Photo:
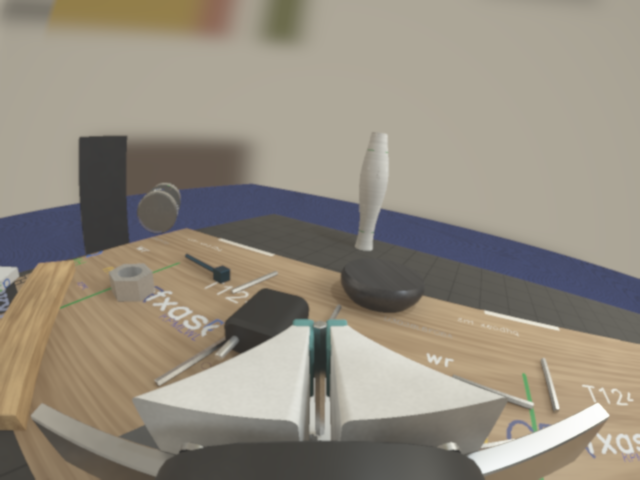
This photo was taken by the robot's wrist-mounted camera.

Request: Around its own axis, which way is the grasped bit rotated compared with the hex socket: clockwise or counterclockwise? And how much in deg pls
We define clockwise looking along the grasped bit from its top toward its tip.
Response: Can't tell exactly from this view: probably between 4° clockwise and 24° counterclockwise. A closer look or another angle would help.

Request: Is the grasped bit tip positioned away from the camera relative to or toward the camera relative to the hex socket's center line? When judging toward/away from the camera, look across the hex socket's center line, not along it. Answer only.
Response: away

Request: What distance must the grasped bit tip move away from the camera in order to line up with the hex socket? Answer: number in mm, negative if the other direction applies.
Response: -2.5

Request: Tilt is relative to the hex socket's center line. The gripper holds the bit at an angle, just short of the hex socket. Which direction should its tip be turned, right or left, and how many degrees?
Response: Left, 6 degrees

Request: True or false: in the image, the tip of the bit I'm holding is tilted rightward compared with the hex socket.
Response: True
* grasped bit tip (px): x=320, y=432
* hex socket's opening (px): x=311, y=438
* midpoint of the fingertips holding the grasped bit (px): x=320, y=344
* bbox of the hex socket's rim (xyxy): [306, 434, 317, 443]
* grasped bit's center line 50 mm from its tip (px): x=320, y=333
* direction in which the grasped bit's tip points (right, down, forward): [0.00, 0.96, 0.28]
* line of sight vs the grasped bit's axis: 35°
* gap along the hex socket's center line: 2.0 mm
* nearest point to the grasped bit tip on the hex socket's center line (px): x=312, y=436
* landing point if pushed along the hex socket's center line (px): x=319, y=435
